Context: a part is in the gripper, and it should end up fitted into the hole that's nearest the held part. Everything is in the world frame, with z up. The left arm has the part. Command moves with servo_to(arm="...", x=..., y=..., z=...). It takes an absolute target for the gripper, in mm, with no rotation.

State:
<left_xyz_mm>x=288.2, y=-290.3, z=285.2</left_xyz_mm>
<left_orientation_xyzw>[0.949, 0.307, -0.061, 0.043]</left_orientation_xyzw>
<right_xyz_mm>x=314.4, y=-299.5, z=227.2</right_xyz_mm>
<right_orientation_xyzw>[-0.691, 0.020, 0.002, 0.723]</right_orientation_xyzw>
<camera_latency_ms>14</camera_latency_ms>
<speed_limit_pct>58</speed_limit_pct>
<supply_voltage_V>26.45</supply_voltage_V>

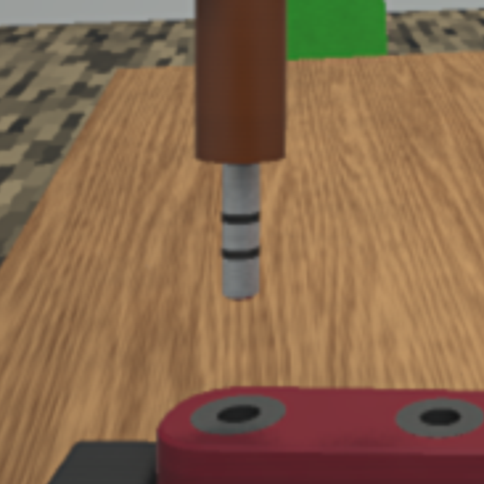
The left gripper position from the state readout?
x=288.2, y=-290.3, z=285.2

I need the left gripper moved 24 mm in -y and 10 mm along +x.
servo_to(arm="left", x=298.2, y=-314.3, z=285.2)
